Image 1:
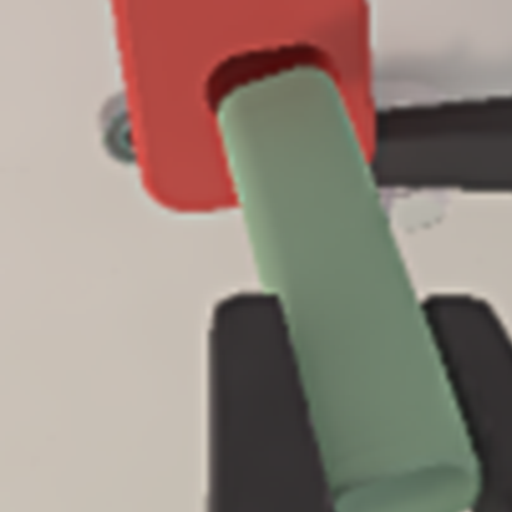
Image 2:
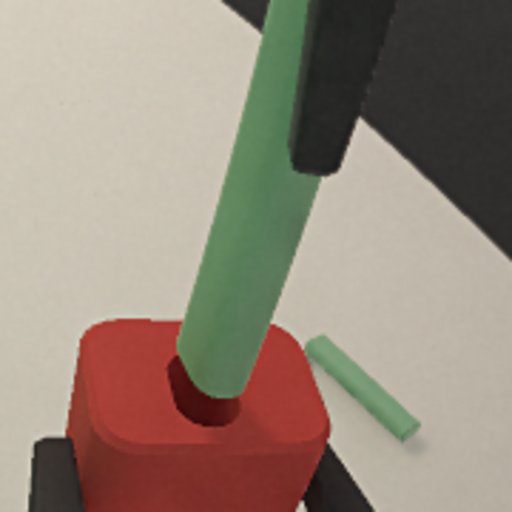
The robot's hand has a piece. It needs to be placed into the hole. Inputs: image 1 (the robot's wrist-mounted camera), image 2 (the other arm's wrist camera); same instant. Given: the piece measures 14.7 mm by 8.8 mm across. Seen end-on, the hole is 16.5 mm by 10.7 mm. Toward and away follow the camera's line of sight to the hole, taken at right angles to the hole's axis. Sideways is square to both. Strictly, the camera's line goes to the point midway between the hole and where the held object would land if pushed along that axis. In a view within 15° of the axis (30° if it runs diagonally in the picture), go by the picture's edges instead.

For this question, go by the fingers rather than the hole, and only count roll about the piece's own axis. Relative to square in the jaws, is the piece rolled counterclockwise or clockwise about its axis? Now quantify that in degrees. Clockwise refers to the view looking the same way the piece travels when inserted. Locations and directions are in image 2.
counterclockwise, 22.7°
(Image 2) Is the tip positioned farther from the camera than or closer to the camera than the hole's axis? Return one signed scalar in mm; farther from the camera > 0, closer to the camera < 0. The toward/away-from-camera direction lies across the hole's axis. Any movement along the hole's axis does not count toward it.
+0.1
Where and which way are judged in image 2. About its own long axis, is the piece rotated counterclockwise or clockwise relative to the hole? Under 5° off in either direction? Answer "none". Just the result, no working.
counterclockwise
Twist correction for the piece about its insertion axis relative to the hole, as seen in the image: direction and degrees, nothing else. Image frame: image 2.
clockwise 10.5°
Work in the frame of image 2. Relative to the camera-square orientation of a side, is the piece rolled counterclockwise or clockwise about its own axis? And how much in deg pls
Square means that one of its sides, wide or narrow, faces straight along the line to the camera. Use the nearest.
counterclockwise, 35.7°
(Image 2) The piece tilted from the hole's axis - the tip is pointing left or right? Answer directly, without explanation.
left
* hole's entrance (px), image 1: [272, 85]
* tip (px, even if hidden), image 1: [278, 105]
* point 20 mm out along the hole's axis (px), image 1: [302, 182]
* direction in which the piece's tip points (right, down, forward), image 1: [0.02, -0.52, 0.85]
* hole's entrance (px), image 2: [203, 388]
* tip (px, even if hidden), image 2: [209, 367]
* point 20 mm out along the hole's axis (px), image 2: [231, 287]
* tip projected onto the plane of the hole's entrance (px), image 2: [203, 387]
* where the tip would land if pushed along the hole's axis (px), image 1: [271, 85]
